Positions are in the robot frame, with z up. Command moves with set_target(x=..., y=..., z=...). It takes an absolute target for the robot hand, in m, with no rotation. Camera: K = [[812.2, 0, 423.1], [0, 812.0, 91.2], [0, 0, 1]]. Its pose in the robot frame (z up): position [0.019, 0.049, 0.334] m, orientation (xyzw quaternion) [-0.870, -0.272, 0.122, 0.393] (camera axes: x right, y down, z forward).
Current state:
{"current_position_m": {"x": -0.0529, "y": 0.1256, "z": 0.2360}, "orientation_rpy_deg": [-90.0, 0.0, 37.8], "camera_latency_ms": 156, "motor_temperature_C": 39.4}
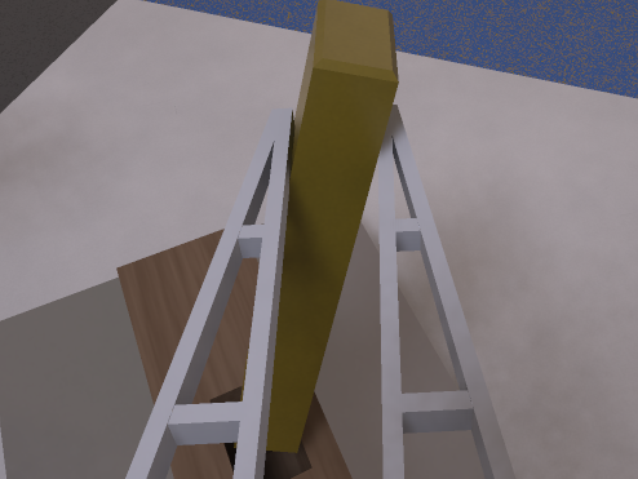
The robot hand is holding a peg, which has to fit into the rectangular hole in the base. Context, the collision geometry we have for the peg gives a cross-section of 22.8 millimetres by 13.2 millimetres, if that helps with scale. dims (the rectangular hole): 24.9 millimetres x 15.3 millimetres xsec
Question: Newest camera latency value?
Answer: 156 ms

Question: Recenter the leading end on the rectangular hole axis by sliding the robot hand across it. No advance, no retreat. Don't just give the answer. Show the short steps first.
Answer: Now at {"x": -0.0529, "y": 0.1256, "z": 0.2360}
Move by {"x": 0.0008, "y": -0.0048, "z": 0.0000}
x: -0.0529 + 0.0008 = -0.0521
y: 0.1256 - 0.0048 = 0.1208
z: 0.2360 + 0.0000 = 0.2360
So: set_target(x=-0.0521, y=0.1208, z=0.2360)

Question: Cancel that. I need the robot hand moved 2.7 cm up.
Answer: set_target(x=-0.0529, y=0.1256, z=0.2630)
